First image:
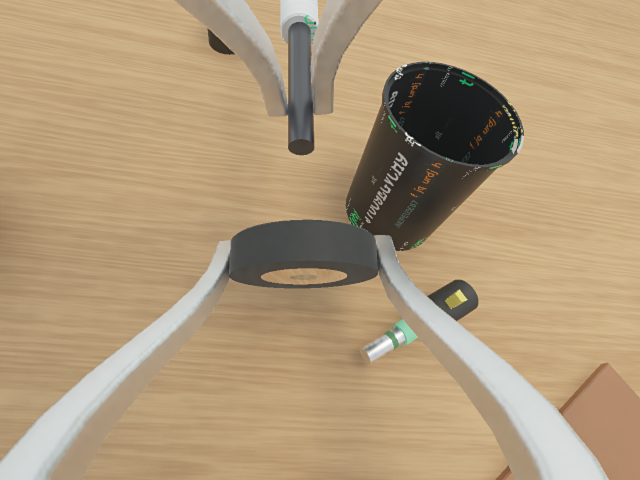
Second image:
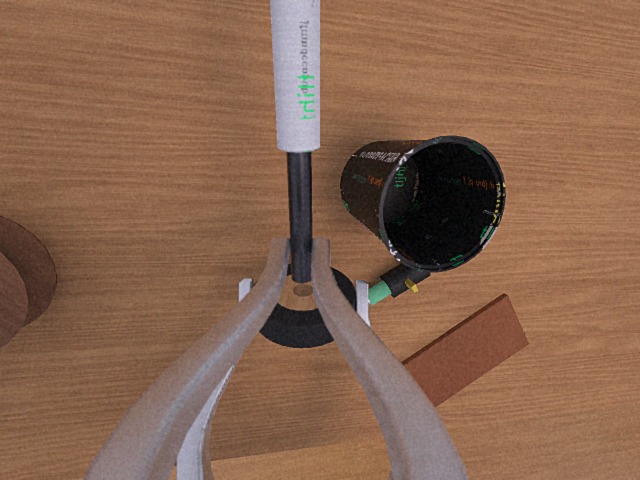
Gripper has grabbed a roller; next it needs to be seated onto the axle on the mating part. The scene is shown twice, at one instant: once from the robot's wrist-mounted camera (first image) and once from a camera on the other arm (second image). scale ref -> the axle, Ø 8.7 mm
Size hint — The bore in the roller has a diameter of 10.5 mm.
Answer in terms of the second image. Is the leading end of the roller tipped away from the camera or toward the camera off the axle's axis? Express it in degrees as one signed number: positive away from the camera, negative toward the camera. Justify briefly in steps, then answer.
Leading end at (303, 290)
10 mm back along its center line: (303, 305)
If it were straight, that would be at (303, 306)
The difference has a component of 0.9 px away from the camera
At about 1.15 px/mm, that's 0.9 / 1.15 = 0.8 mm
Its tail end leans asin(0.8 / 10) = 5° that way, so its leading end points toward the camera
=> -5

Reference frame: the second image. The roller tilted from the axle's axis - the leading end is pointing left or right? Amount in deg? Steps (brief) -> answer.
Leading end at (303, 290)
10 mm back along its center line: (303, 305)
If it were straight, that would be at (303, 306)
The difference has a component of 0.1 px left
At about 1.93 px/mm, that's 0.1 / 1.93 = 0.1 mm
Its tail end leans asin(0.1 / 10) = 1° that way, so its leading end points right
=> Right, 1 deg

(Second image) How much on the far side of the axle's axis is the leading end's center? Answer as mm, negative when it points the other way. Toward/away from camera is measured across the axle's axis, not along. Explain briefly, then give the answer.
The second image: leading end at (303, 290), axle at (302, 277)
The first image: leading end at (303, 243), axle at (301, 147)
Let g be the gap along the axis, d the offset away from the second image's camera, and s the offset to the right in the second image
s ≈ 0.3 mm
In the second image it looks 6.3 mm out along the axis: 0.85 g - 0.52 d = 6.3
In the first image it looks 34.3 mm out along the axis: 0.81 g + 0.59 d = 34.3
Solving: g = 23.4 mm, d = 26.1 mm
=> 26.1

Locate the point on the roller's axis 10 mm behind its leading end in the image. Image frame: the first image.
(304, 269)

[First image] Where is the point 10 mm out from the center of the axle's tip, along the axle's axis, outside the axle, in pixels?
(301, 174)

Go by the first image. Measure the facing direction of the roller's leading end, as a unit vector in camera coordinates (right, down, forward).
[-0.02, -0.96, 0.28]

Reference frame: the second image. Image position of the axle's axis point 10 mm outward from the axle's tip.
(302, 298)

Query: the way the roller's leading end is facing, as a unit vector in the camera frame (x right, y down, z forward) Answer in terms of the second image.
[0.01, -0.87, -0.50]

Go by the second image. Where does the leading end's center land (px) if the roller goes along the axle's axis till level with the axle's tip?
(302, 248)

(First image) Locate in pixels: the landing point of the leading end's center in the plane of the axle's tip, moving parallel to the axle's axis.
(303, 187)

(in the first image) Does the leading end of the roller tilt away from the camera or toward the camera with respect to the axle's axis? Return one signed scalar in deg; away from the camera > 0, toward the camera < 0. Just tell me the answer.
-4

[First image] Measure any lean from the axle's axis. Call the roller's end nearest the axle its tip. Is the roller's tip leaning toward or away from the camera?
It's leaning toward the camera.

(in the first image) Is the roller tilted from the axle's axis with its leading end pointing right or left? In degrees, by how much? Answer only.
0 deg

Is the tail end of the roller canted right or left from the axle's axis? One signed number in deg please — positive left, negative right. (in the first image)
0
